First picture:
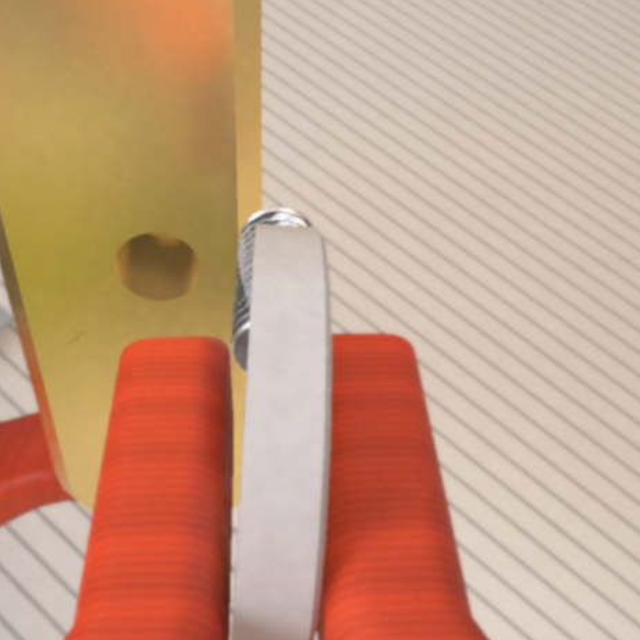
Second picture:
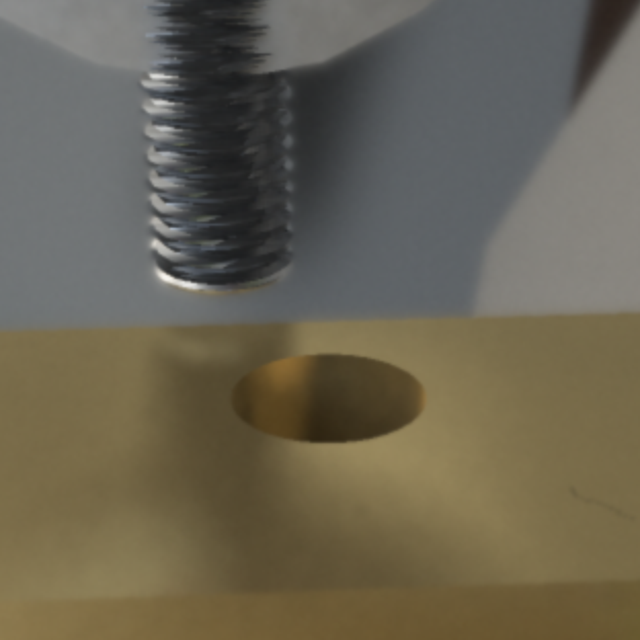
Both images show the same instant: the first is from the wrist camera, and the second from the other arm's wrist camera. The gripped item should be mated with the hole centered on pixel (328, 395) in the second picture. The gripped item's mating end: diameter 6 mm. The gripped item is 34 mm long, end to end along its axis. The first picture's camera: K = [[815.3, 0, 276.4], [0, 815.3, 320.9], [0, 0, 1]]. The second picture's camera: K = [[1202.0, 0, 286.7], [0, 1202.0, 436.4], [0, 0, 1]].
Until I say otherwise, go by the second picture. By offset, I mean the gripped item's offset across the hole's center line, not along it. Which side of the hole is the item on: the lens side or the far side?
the far side
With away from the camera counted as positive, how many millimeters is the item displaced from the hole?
9.4 mm
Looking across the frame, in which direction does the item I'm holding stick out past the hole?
To the left.
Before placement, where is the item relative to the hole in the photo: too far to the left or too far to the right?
It's too far to the left.
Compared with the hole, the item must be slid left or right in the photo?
Right
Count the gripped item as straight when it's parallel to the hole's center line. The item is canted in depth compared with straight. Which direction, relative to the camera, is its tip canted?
Away from the camera
